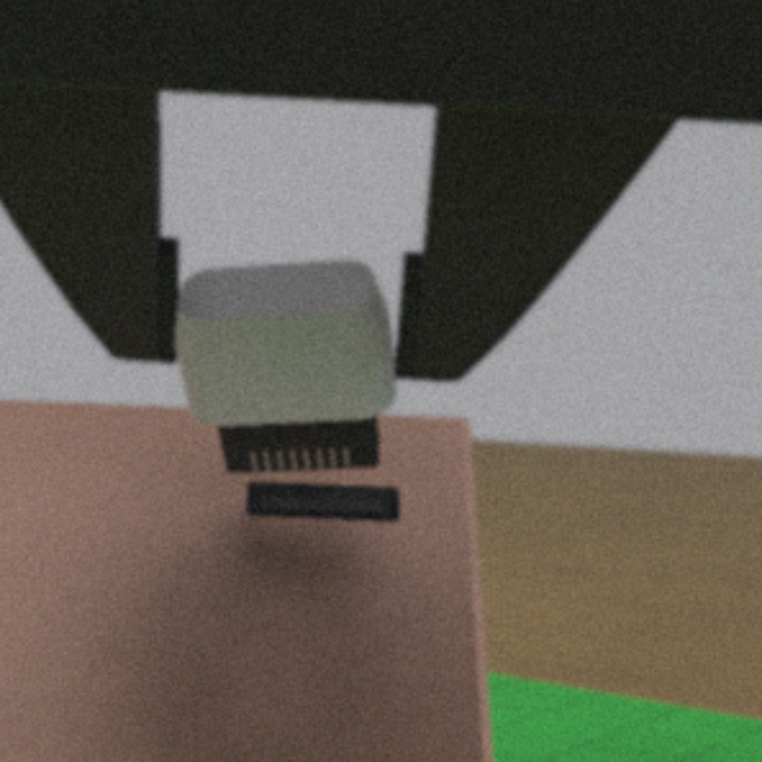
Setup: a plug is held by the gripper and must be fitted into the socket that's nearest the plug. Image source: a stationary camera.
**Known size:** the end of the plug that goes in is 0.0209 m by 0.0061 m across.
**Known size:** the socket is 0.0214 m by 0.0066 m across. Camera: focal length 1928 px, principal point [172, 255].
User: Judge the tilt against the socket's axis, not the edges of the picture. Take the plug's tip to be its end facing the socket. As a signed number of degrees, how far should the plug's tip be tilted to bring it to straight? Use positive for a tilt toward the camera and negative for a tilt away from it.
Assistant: -4°
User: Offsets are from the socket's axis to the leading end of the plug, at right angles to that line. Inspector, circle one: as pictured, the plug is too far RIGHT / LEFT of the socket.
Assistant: Left
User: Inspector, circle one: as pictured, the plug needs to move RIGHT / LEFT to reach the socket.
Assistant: Right
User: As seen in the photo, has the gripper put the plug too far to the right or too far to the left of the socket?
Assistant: It has put it too far to the left.
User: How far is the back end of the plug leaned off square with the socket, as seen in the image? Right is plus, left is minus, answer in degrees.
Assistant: -9°
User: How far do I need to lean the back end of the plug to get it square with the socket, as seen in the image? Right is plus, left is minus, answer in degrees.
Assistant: 9°
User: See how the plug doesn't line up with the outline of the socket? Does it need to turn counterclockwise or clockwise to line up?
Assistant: counterclockwise
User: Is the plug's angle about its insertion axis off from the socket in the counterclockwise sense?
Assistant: No.
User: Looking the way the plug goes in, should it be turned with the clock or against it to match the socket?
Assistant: Against it
